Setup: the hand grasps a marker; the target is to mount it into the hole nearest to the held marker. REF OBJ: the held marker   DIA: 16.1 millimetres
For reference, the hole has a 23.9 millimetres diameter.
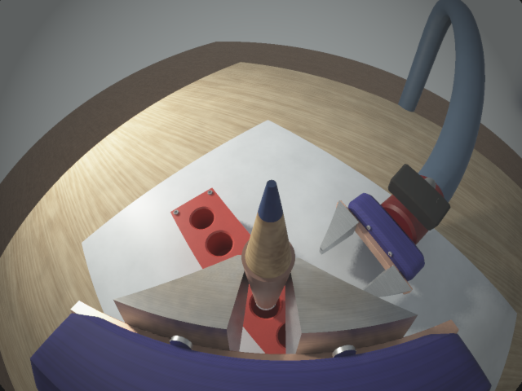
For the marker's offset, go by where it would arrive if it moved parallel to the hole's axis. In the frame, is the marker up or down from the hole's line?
It's up from the line in the frame.
